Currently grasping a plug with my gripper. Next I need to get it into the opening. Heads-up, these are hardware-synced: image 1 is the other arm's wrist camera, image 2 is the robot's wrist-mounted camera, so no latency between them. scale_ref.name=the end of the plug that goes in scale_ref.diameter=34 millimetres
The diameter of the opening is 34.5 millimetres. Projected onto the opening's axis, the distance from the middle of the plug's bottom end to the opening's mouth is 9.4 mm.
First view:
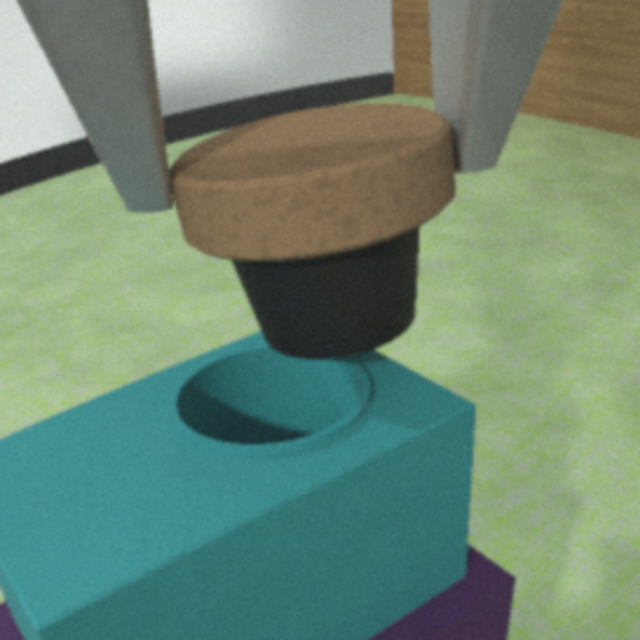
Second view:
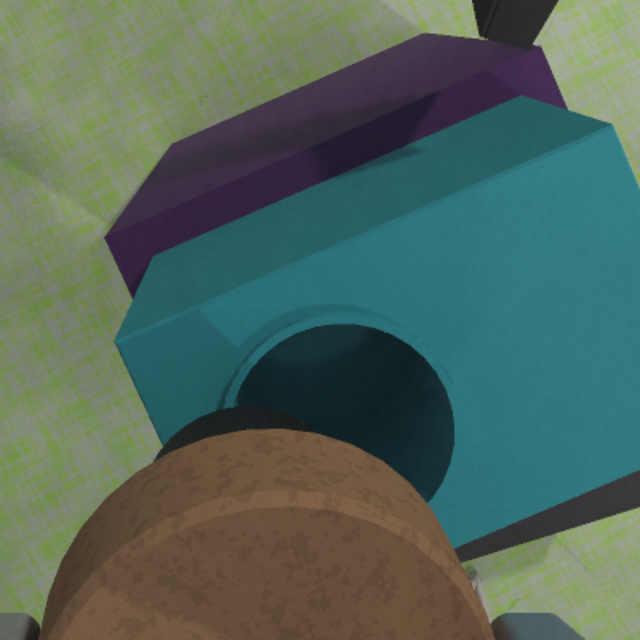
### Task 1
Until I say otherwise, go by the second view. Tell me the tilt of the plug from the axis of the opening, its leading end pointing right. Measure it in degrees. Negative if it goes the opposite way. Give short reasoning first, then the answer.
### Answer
Leading end at [241, 504]
20 mm back along its center line: [255, 612]
If it were straight, that would be at [236, 612]
The difference has a component of 18.6 px right
At about 8.63 px/mm, that's 18.6 / 8.63 = 2.2 mm
Its back end leans asin(2.2 / 20) = 6° that way, so its leading end points left
So: -6
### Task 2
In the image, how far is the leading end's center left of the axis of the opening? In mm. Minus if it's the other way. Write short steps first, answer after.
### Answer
Leading end at [241, 504], opening at [342, 433]
Gap along the axis ≈ 9.4 mm
Pushed straight in, it lands at [243, 465]
Its miss has a component of 100.3 px left
Scale that way ≈ 6.53 px/mm
Offset = 100.3 / 6.53 = 15.4 mm
So: 15.4
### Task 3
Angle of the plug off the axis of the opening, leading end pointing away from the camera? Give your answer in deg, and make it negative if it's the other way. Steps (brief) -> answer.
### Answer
If it were straight, the plug would be seen about 33° from end-on
It's seen about 33° from end-on
Its back end leans 33 - 33 = 0°
So: 0
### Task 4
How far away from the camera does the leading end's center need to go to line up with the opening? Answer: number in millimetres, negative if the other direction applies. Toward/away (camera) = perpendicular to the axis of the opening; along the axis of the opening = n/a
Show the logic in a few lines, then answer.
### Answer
The second view: leading end at [241, 504], opening at [342, 433]
The first view: leading end at [339, 320], opening at [269, 390]
Let g be the gap along the axis, d the offset away from the second view's camera, and s the offset to the right in the second view
s ≈ -15.4 mm
In the second view it looks 6.5 mm out along the axis: 0.49 g + 0.87 d + 0.1 s = 6.5
In the first view it looks 11.5 mm out along the axis: 0.86 g + 0.5 d - 0.09 s = 11.5
Solving: g = 9.5 mm, d = 3.9 mm
So: -3.9
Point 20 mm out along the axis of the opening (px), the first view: [257, 290]
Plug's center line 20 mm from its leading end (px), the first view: [321, 219]
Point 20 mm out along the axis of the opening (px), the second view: [357, 518]
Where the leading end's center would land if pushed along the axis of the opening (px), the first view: [341, 364]
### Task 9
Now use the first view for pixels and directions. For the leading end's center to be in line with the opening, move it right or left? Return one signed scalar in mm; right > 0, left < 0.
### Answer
-14.0
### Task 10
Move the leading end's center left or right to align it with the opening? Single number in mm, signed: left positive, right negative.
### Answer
14.0
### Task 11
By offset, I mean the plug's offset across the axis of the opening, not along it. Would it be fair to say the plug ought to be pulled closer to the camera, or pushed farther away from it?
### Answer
pulled
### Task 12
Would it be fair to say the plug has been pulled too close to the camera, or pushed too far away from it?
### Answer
pushed
